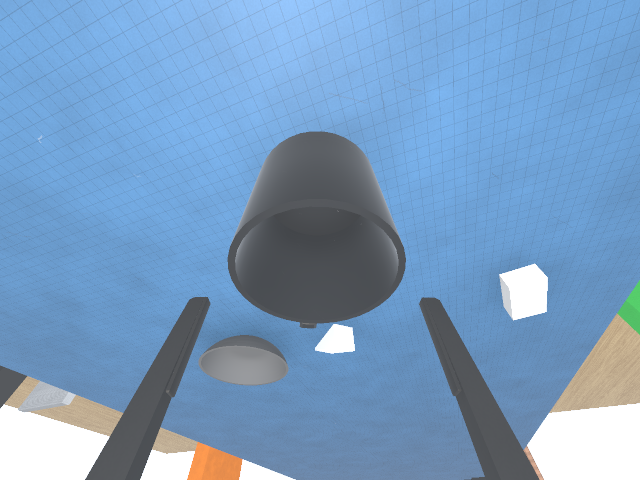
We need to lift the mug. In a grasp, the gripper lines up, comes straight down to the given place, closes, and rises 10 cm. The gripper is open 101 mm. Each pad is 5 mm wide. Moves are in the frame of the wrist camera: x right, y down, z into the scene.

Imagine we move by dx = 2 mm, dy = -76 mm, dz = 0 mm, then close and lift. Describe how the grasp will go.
The fingers miss it, and close on air.

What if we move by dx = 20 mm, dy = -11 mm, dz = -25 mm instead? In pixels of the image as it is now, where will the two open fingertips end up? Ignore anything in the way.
(232, 286) and (496, 286)

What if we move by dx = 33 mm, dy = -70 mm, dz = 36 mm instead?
(288, 173) and (451, 175)

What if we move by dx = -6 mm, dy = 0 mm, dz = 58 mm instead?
(237, 280) and (379, 281)

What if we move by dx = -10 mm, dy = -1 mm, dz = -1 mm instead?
(188, 299) and (401, 299)
